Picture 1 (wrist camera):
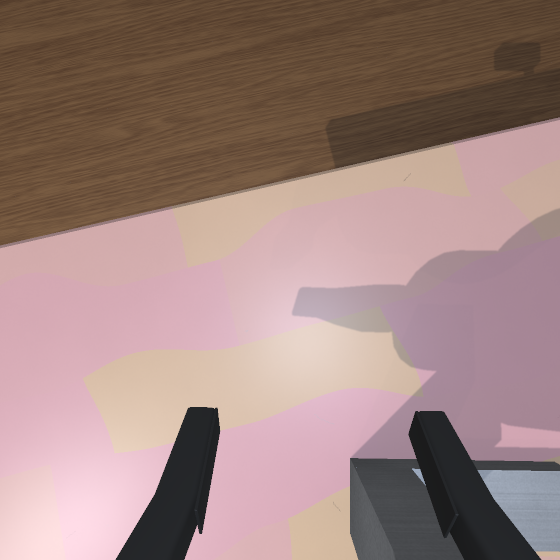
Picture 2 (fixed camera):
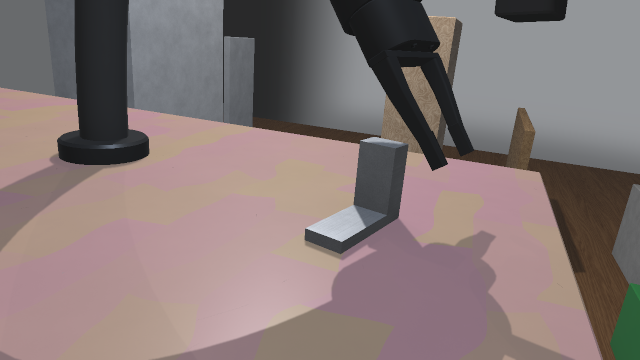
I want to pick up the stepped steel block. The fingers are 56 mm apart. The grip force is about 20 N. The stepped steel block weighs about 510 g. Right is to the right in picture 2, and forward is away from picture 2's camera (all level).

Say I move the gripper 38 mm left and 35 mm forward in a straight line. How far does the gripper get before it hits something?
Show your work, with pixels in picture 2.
Path of the gripper's tip: (454, 160) to (400, 146)
Height above the table: 54 mm to 54 mm
After 19 mm, a finger hits the stepped steel block at (400, 146).
Answer: About 19 mm
